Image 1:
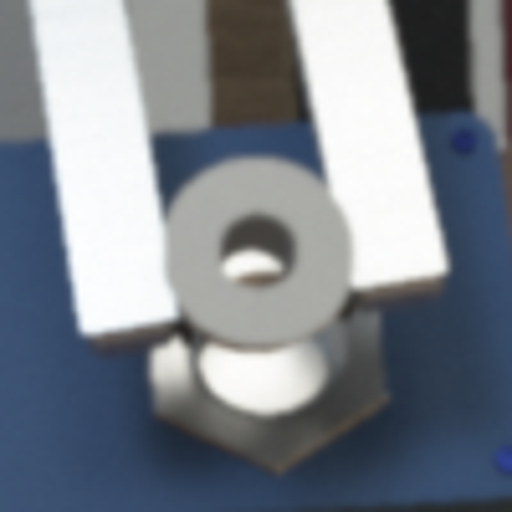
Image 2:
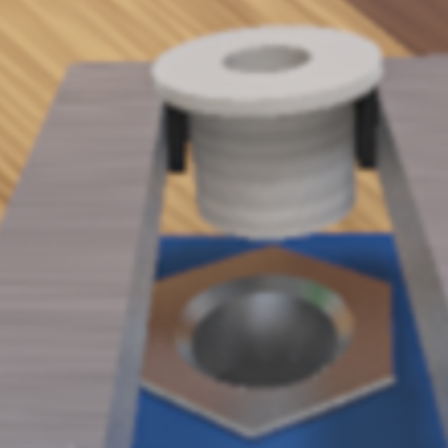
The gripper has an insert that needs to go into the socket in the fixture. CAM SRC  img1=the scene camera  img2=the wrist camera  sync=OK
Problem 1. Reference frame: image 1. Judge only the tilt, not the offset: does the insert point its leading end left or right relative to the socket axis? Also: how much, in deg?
left, 2.0°

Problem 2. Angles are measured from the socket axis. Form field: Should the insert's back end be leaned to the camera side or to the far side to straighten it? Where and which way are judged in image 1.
The back end should be leaned 6.1° to the far side.

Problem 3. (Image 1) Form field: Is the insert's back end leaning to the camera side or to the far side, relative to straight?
The back end leans 6.1° to the camera side.

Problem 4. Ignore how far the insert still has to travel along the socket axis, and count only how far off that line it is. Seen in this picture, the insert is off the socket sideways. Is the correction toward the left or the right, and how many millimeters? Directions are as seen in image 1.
Toward the right, 2.7 mm
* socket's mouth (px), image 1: [265, 343]
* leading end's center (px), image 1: [251, 289]
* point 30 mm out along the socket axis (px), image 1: [272, 265]
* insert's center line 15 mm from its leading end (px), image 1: [257, 259]
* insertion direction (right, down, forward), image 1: [0.01, 0.48, 0.88]
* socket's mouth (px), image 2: [263, 327]
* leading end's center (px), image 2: [276, 200]
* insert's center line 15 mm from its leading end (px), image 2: [269, 89]
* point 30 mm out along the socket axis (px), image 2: [251, 141]
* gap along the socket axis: 21.4 mm
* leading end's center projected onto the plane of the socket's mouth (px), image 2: [283, 328]
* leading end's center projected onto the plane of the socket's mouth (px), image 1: [248, 343]
